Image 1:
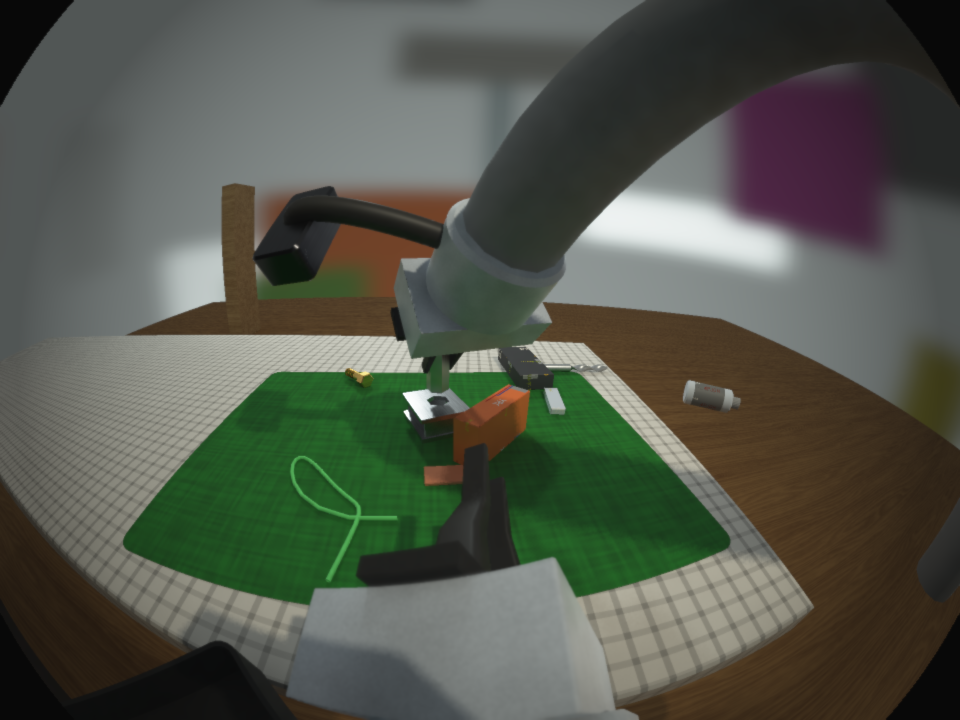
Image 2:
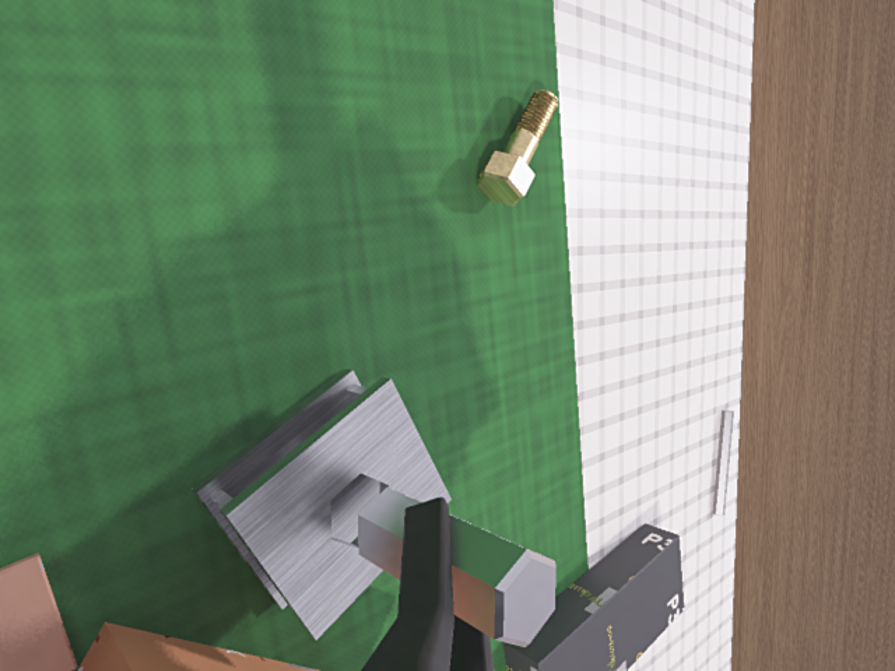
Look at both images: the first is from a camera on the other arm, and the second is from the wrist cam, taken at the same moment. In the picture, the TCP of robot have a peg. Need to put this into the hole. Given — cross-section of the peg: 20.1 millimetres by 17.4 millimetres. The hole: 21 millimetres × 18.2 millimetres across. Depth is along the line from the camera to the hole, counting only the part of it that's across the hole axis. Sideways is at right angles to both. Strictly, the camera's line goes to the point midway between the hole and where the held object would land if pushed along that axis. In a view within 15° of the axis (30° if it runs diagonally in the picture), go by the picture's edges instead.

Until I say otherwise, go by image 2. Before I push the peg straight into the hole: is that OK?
Yes. It's lined up and straight, so slide it straight in.
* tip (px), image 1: (437, 389)
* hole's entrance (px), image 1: (437, 400)
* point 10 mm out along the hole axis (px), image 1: (437, 390)
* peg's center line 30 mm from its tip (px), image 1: (437, 357)
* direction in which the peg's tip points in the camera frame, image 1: [-0.04, 0.94, 0.34]
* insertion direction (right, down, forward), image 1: [-0.04, 0.94, 0.34]
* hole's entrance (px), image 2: (360, 511)
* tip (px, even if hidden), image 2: (384, 524)
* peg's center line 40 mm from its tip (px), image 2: (498, 584)
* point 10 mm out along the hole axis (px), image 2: (382, 523)
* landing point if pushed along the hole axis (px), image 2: (360, 511)
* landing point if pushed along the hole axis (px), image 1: (438, 400)
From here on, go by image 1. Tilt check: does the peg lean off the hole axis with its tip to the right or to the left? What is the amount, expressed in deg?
0 degrees
